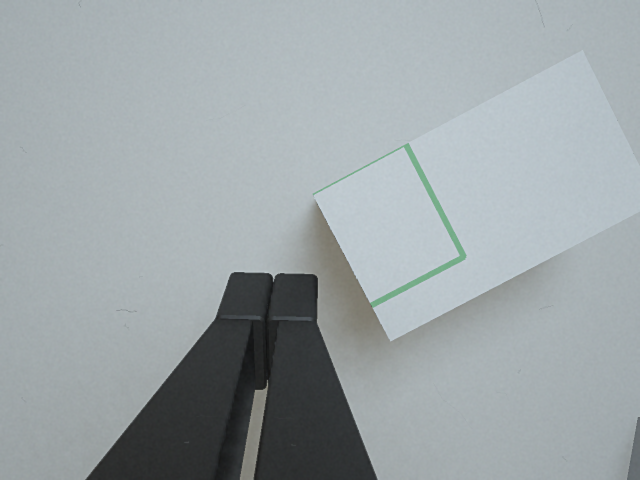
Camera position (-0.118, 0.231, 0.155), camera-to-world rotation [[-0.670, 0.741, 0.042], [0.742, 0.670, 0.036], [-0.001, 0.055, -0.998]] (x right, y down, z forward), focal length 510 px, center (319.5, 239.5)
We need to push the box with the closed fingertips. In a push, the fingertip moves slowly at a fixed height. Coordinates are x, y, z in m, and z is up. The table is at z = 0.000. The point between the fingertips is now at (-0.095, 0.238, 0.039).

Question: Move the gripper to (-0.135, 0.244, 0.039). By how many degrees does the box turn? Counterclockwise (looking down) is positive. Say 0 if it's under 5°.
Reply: -18
